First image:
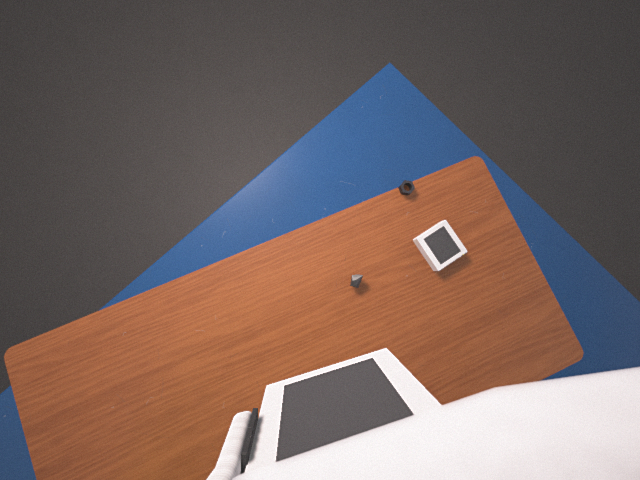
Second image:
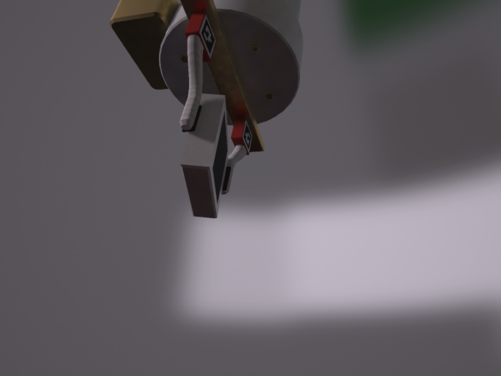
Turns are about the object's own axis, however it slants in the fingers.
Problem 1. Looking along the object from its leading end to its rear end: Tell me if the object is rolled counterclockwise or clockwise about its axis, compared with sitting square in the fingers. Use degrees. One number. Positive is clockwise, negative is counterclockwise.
15
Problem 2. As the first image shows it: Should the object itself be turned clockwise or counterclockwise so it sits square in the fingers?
Clockwise
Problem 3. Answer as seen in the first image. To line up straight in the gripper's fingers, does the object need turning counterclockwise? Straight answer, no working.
No
